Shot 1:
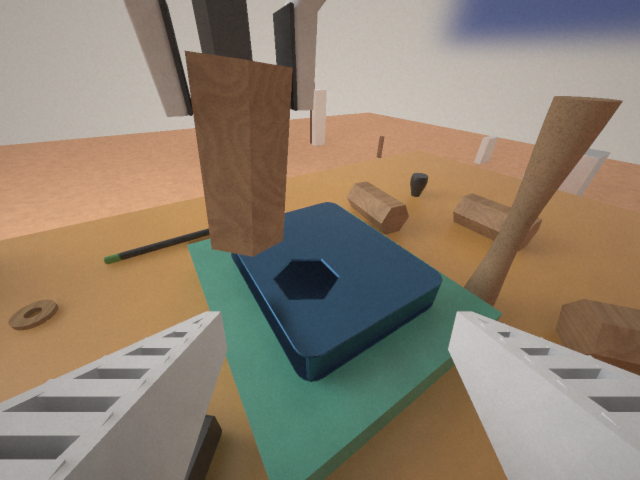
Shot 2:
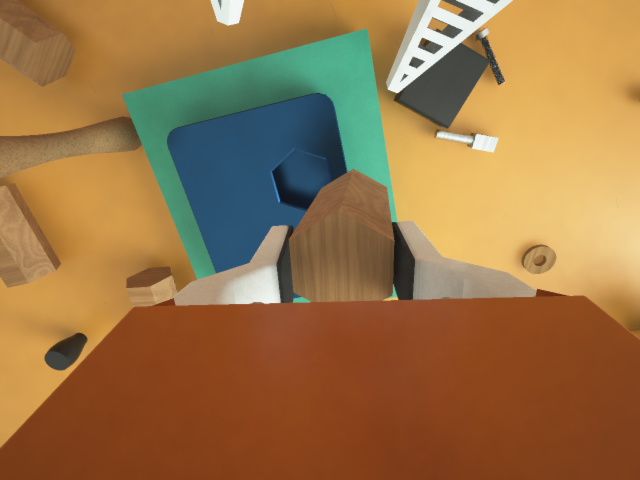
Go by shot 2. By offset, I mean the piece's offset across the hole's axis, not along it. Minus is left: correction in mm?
-31.5 mm

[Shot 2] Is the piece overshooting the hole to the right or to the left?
right

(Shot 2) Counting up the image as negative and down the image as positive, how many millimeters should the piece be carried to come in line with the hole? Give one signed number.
-4.7 mm

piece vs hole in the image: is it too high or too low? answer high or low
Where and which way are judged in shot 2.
low

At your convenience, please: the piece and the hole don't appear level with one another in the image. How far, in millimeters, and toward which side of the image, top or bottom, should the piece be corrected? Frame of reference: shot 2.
Toward the top, 4.7 mm

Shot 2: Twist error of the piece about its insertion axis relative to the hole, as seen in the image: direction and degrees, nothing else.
clockwise 10°

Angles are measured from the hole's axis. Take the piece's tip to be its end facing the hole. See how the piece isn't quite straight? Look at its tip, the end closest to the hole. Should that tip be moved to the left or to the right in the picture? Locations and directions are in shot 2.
Left
